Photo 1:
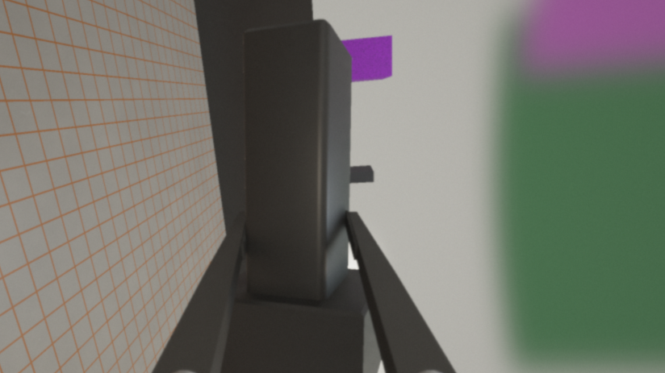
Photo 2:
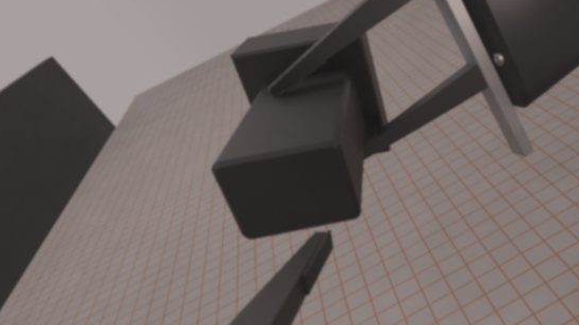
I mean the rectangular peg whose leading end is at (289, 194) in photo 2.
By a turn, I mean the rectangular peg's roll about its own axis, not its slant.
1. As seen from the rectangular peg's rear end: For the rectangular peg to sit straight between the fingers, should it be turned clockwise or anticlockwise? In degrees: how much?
Clockwise, 20°

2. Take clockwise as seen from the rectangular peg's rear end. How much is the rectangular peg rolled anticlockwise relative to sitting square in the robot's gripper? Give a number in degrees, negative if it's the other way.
20
